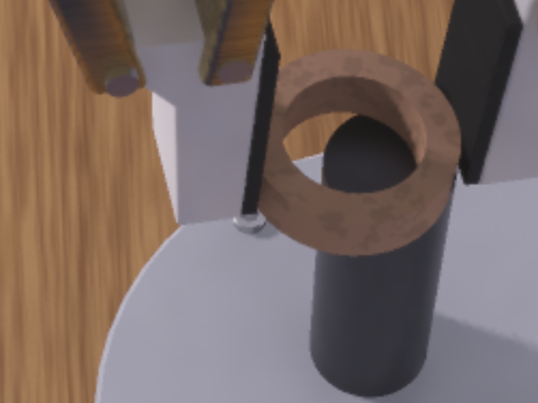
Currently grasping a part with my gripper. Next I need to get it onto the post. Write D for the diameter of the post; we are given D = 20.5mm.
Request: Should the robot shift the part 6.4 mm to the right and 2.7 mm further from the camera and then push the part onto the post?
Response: Not yet. Tilt the part's top 3.7° to the left and 4.3° nearer to the camera, pivoting on its leading end. Then make that move, and push it straight on.

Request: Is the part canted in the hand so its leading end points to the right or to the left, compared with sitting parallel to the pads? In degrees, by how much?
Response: 0.0°
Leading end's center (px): (346, 169)
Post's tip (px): (390, 164)
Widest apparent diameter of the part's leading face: 211 px
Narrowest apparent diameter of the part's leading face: 169 px
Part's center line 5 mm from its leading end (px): (351, 149)
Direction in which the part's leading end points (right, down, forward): [-0.07, 0.50, 0.86]
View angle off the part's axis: 37.1°
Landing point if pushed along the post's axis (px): (346, 175)
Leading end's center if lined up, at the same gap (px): (390, 158)
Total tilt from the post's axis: 5.7°
